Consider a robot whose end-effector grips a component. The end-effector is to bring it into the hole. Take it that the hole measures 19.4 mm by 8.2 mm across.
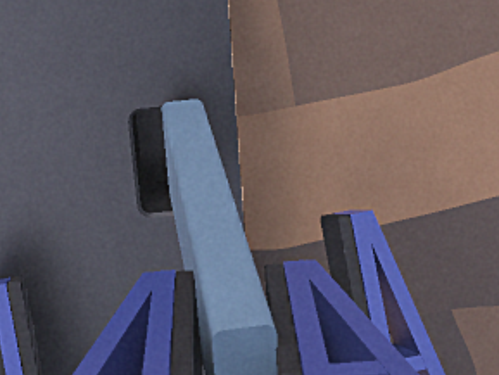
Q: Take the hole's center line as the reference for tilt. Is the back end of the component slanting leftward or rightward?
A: It slants rightward.
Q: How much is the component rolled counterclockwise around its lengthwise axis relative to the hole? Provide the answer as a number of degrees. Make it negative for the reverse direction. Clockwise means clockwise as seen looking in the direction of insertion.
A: 0
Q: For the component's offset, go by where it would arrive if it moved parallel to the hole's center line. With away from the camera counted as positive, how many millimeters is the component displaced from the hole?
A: -4 mm
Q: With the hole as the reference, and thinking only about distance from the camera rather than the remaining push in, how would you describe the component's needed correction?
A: Further from the camera
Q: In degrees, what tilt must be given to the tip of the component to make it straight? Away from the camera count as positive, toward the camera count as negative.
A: +6°
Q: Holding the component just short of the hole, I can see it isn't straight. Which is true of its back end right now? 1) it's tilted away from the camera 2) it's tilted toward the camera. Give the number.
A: 1
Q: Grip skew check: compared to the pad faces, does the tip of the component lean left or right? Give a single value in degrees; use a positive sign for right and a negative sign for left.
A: -6
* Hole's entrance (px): [159, 162]
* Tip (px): [186, 149]
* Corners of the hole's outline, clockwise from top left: [130, 112], [177, 108], [186, 211], [141, 215]
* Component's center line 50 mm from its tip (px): [224, 302]
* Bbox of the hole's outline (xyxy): [130, 108, 186, 215]
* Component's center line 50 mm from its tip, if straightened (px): [196, 265]
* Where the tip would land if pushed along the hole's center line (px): [185, 140]
